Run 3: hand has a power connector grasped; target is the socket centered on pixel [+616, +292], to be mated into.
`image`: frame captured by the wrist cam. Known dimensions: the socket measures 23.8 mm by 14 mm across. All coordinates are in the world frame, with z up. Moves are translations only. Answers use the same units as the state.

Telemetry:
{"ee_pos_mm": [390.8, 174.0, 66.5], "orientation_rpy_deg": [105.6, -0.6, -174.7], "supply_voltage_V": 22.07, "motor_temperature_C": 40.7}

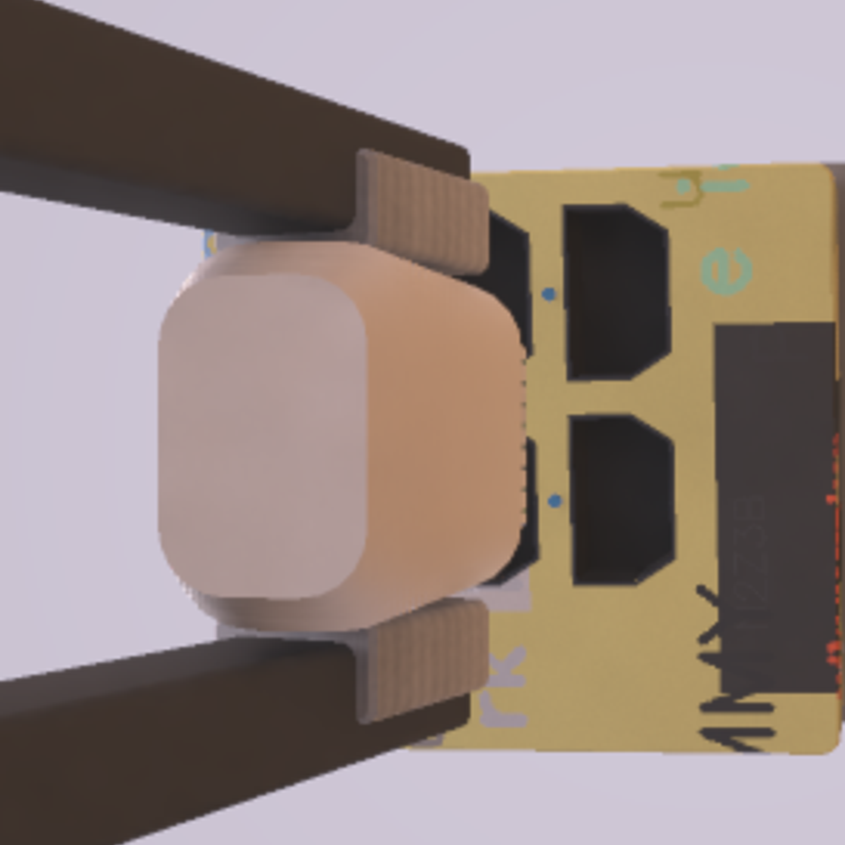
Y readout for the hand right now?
174.0
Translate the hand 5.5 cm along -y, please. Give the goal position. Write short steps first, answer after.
Now at [390.8, 174.0, 66.5]
Move by [0.0, -55.0, 0.0]
x: 390.8 + 0.0 = 390.8
y: 174.0 - 55.0 = 119.0
z: 66.5 + 0.0 = 66.5
=> [390.8, 119.0, 66.5]
